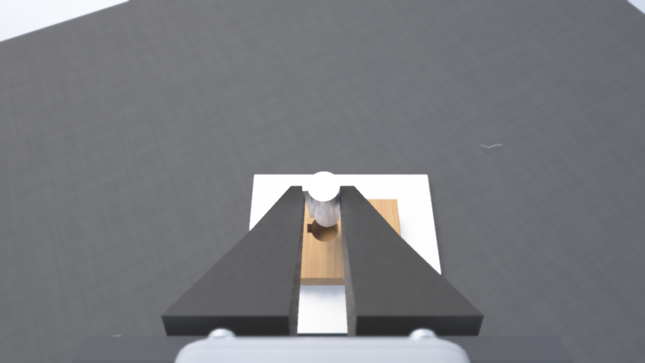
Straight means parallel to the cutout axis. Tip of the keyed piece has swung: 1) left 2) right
2
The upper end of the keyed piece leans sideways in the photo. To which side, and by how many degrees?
Left, 3°
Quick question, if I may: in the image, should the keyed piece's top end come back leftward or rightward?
It should come back 3° rightward.
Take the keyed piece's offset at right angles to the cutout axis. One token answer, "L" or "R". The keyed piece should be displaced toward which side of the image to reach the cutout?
L
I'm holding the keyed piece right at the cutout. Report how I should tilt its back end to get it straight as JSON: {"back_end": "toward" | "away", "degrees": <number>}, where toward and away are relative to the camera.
{"back_end": "away", "degrees": 2}
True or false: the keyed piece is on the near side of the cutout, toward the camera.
False
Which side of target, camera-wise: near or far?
Far.
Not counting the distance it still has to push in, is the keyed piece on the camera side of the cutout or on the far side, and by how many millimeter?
On the far side, 1.1 mm.
